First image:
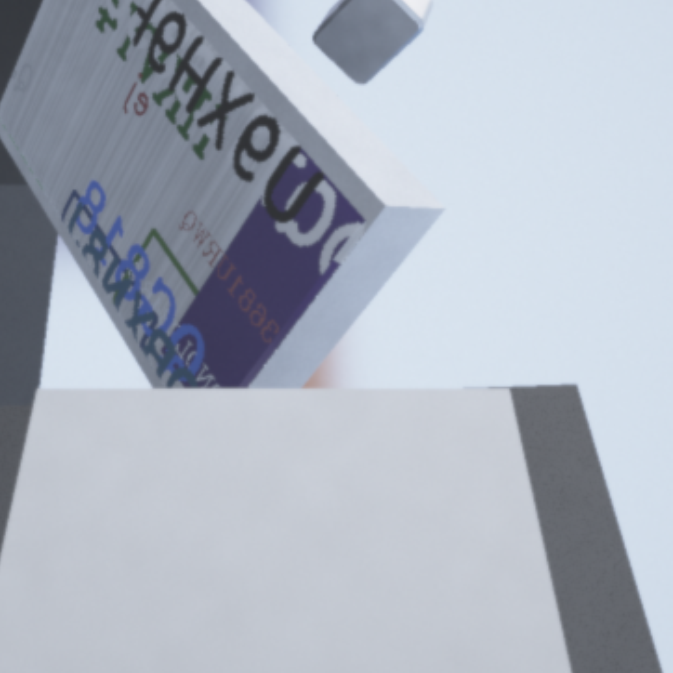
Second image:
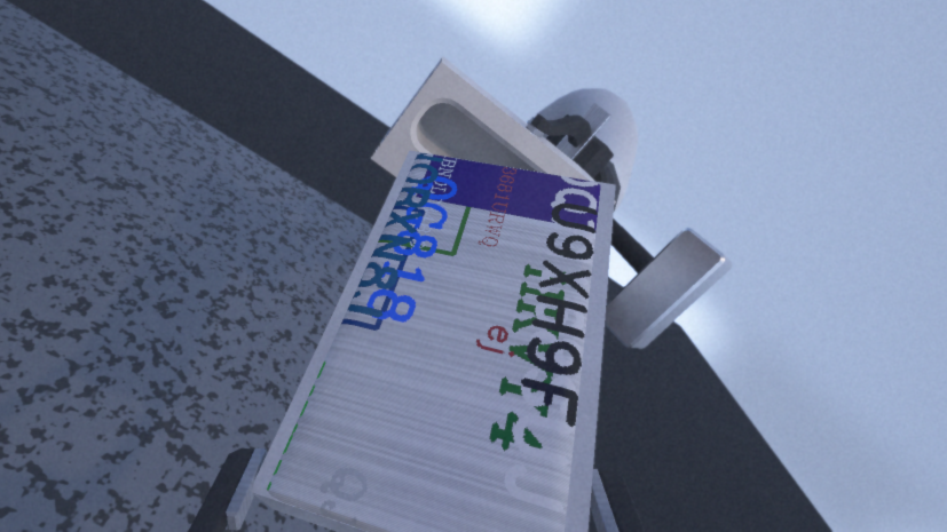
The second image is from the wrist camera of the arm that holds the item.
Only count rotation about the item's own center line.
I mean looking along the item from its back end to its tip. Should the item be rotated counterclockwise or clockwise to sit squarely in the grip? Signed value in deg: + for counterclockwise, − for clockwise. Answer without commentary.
-4
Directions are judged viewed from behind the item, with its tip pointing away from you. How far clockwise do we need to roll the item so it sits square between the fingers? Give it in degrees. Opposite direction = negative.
4
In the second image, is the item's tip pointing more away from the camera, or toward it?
Away
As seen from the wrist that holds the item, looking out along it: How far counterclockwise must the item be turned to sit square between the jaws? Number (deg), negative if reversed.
-4
